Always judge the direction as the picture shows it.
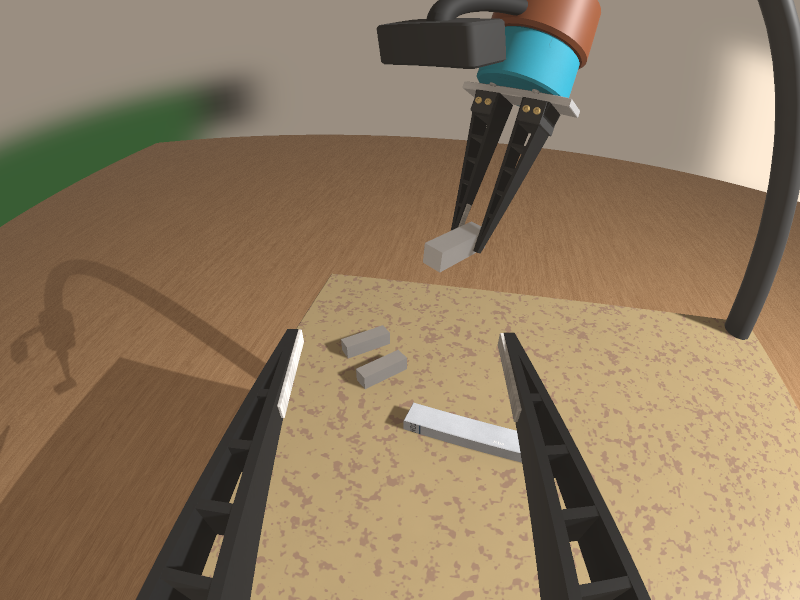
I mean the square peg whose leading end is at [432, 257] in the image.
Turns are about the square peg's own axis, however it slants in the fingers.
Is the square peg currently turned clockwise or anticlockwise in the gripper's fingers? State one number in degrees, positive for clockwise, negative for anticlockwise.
+6
